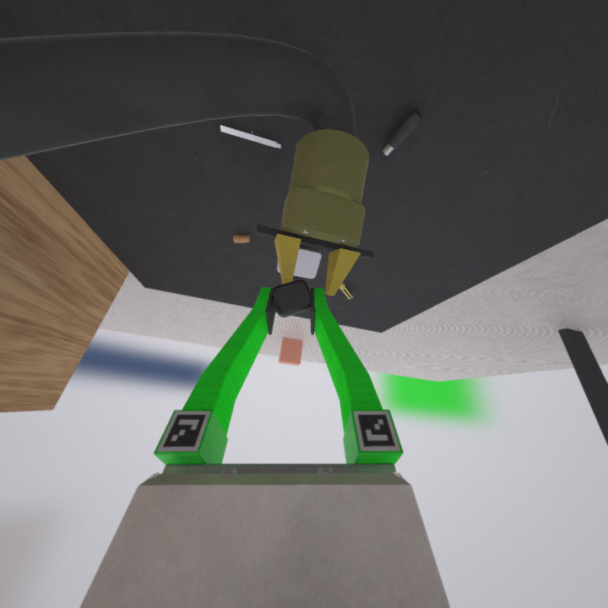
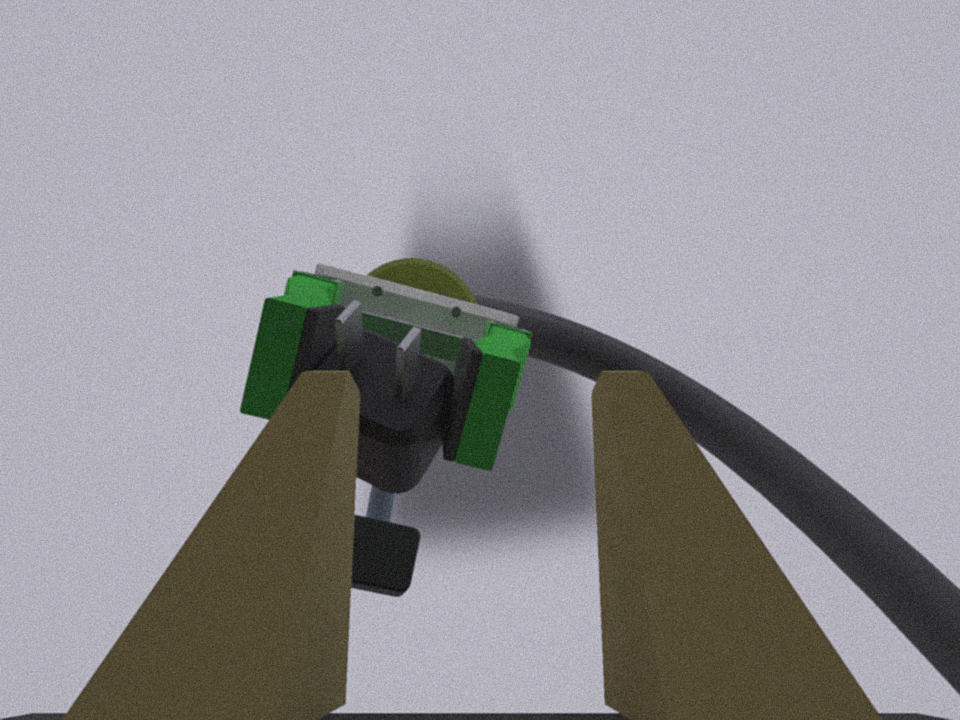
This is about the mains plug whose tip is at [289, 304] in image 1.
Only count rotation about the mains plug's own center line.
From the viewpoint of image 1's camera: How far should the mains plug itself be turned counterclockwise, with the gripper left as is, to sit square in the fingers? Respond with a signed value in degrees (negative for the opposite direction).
-18
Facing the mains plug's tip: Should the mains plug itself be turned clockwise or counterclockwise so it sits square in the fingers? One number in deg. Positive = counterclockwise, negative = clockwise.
18
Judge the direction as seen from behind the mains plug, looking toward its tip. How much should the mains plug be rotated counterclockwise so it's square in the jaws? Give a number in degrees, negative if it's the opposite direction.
-18
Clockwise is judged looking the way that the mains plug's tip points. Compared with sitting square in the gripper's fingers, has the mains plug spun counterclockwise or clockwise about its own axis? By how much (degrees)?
counterclockwise, 18 deg
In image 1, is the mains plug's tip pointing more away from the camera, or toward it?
away
